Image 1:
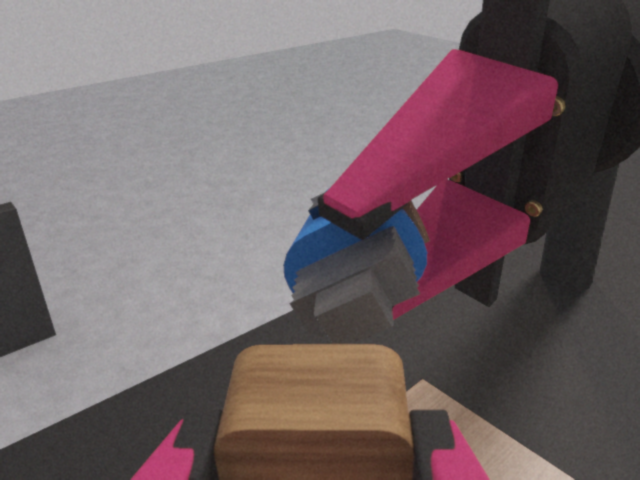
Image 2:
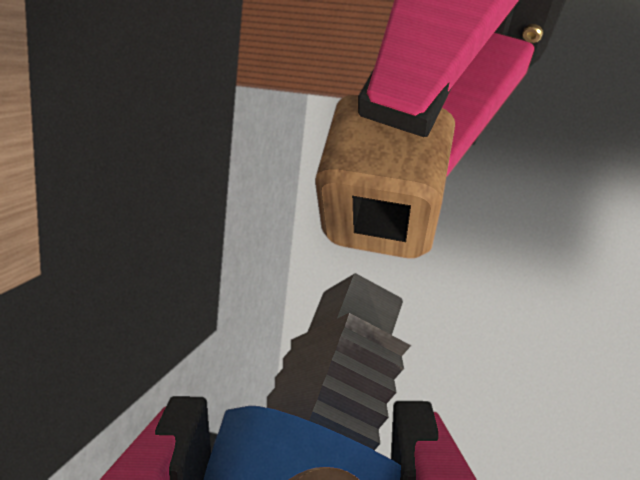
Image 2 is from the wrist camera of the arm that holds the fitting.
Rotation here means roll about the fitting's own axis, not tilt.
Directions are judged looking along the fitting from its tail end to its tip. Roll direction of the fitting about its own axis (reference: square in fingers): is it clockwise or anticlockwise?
clockwise
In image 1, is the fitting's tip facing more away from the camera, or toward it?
toward
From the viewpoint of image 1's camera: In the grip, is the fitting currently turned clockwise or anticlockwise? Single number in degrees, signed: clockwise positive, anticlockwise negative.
-24.6
